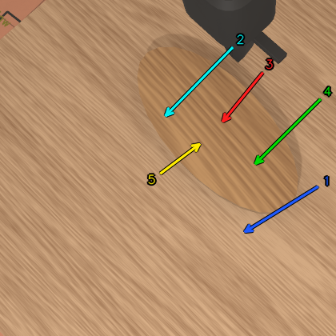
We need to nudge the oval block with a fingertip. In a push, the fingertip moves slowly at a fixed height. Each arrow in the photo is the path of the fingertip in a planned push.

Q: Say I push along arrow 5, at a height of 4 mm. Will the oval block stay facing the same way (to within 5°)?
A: Yes

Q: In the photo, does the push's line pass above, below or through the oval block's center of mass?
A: Through it

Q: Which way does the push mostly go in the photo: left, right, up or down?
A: right

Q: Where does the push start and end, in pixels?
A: From (160, 173) to (199, 144)
